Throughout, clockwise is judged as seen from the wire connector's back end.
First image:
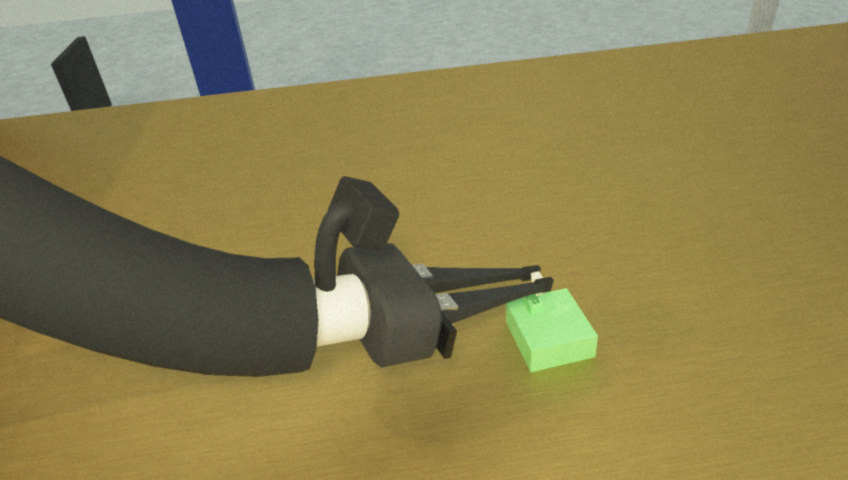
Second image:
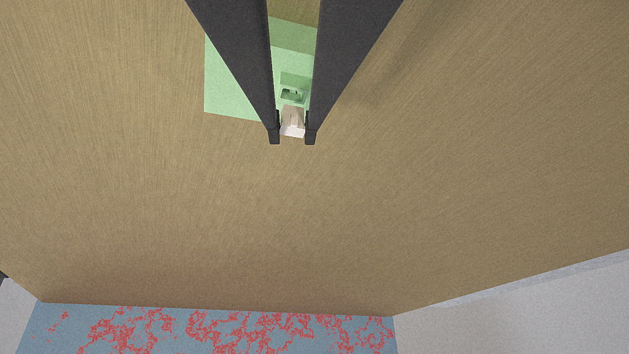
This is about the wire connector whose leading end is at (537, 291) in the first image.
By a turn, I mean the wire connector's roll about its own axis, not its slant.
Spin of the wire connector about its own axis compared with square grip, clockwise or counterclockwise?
Clockwise
